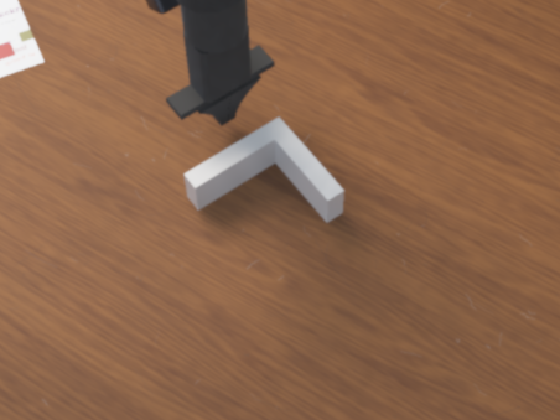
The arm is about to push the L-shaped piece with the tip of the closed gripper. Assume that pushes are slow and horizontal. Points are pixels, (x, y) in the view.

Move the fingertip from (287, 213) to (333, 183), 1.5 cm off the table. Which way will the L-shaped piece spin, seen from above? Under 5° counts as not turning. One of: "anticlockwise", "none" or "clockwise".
anticlockwise
